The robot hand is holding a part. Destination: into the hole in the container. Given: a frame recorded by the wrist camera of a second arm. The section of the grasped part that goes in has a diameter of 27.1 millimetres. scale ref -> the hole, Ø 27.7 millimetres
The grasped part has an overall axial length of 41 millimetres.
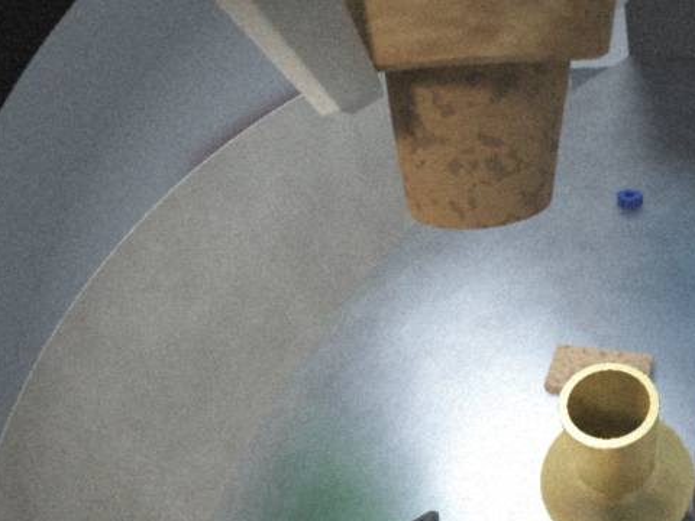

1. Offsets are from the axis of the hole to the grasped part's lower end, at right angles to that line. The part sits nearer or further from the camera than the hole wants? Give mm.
Nearer, 5.3 mm.
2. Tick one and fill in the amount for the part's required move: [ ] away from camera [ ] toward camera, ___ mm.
Away from camera, 5.3 mm
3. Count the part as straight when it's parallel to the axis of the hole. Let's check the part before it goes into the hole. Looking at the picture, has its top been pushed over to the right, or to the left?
Right
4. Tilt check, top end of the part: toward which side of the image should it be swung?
Left
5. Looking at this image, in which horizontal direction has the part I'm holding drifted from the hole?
To the left.
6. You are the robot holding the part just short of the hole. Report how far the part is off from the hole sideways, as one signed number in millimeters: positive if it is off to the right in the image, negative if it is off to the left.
-18.2 mm
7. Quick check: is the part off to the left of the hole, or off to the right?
It's off to the left.
